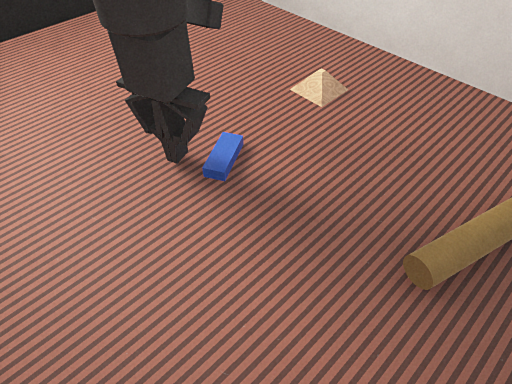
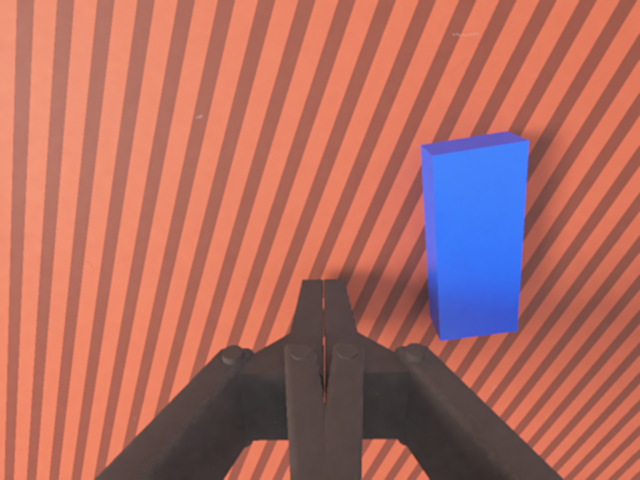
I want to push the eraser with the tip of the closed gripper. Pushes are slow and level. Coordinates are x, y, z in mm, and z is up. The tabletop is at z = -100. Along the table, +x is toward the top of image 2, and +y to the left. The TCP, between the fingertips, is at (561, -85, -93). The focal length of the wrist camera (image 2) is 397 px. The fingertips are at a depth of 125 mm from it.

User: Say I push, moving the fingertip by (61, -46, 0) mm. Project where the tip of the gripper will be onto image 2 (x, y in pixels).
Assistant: (506, 104)

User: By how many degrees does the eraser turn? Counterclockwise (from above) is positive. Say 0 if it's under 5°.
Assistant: -33
